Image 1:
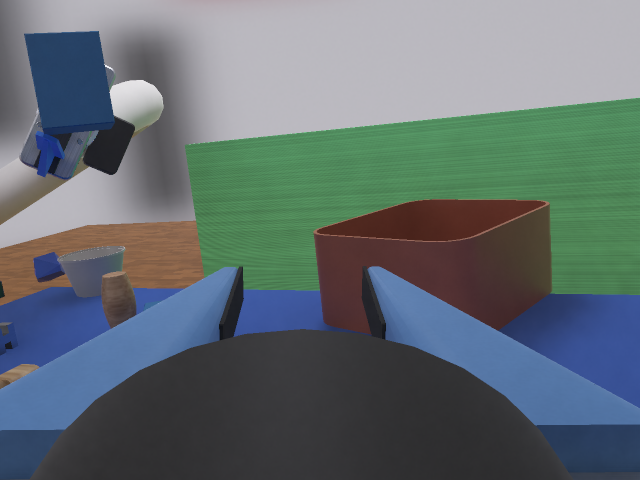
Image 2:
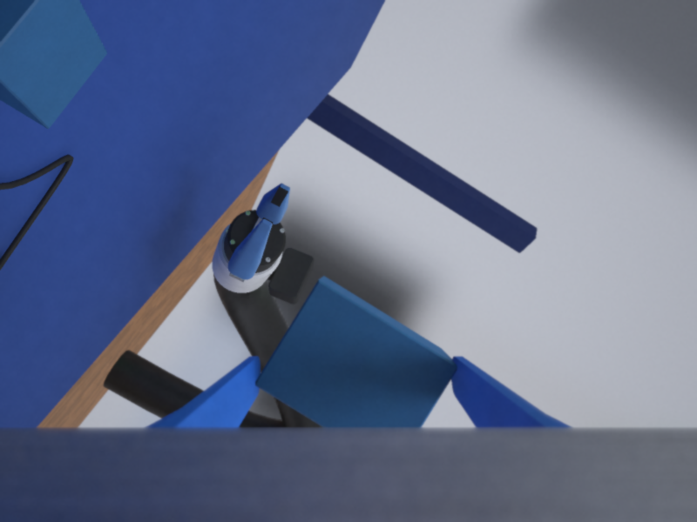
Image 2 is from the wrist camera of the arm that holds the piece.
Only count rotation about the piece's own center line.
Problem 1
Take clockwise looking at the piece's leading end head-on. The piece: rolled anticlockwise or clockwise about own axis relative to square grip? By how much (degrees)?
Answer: 32 deg anticlockwise
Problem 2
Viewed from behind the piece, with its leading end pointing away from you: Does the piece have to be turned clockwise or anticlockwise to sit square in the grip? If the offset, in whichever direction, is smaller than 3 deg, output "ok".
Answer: Anticlockwise
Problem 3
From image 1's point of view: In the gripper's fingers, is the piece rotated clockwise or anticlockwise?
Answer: Anticlockwise
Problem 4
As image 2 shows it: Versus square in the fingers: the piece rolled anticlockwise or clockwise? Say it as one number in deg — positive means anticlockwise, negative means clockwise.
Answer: -32
